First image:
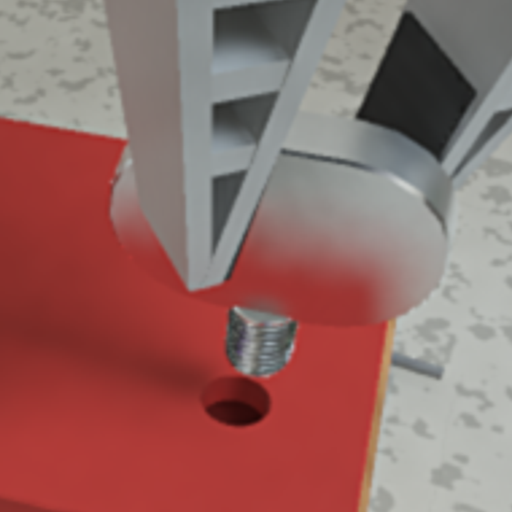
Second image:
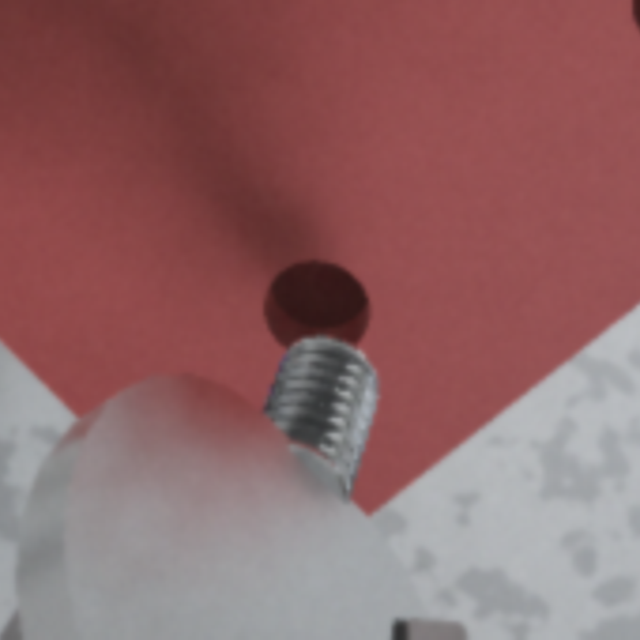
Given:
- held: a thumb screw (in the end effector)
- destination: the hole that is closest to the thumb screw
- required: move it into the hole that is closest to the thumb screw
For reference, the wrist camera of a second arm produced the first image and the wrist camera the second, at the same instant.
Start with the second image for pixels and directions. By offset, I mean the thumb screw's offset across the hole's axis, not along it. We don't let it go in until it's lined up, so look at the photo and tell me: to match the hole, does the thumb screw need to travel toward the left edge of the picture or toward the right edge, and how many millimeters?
Toward the left edge, 1.7 mm
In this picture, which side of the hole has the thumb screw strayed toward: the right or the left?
It has strayed toward the right.
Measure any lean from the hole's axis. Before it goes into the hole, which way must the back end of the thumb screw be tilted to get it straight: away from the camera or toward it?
The back end must be tilted 11° toward the camera.
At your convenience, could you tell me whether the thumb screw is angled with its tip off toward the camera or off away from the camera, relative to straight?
Toward
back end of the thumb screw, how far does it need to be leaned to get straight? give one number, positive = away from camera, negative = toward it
-11°
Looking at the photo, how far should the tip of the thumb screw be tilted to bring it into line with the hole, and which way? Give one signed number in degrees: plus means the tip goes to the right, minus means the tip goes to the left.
-9°
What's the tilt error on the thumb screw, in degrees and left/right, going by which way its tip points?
9° right
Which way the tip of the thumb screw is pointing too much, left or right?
It points too much to the right.
